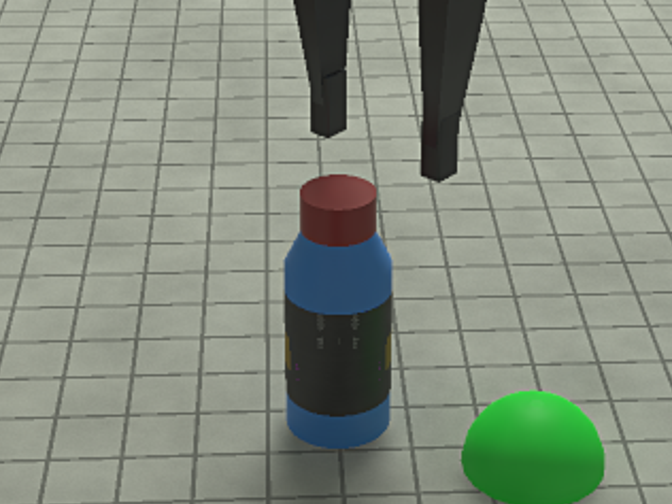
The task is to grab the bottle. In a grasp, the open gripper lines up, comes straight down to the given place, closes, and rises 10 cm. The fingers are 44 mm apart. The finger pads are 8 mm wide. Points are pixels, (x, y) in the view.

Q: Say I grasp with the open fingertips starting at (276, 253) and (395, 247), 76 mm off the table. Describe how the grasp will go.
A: It's held firmly, and lifts cleanly.
